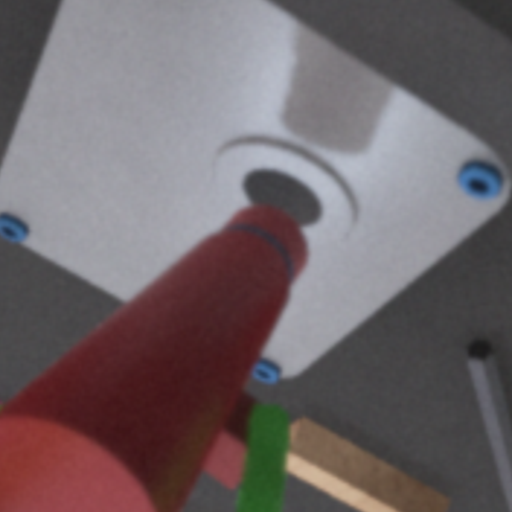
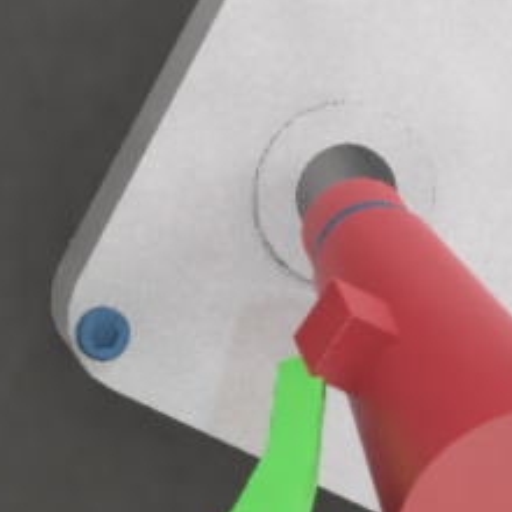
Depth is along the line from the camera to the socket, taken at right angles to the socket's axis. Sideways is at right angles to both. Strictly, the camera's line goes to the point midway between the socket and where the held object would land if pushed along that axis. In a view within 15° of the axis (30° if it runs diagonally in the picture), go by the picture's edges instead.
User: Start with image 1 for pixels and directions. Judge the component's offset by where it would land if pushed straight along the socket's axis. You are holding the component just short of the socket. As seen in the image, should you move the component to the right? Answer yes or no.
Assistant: No
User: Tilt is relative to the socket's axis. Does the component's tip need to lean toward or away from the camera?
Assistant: It needs to lean toward the camera.
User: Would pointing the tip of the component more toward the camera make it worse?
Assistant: No
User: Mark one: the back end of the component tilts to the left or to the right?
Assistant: left
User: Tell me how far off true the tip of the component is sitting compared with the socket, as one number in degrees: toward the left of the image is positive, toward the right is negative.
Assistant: -7°
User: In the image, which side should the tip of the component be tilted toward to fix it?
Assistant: Left
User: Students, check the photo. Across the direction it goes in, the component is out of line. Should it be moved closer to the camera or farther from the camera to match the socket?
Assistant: Farther
